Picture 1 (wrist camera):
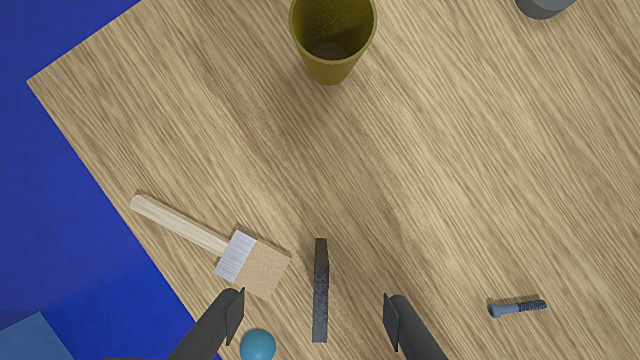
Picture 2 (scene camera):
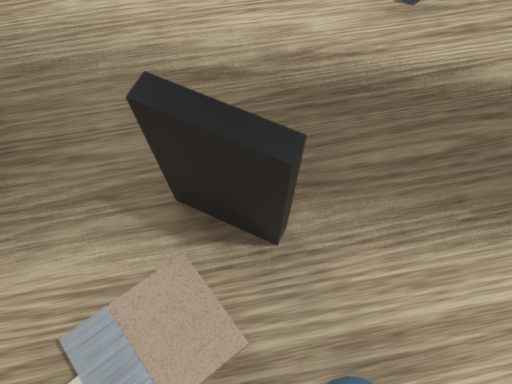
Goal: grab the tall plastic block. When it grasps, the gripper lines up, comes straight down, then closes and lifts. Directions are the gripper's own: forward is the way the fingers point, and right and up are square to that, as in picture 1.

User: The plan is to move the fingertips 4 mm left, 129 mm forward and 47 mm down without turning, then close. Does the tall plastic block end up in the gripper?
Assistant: Yes
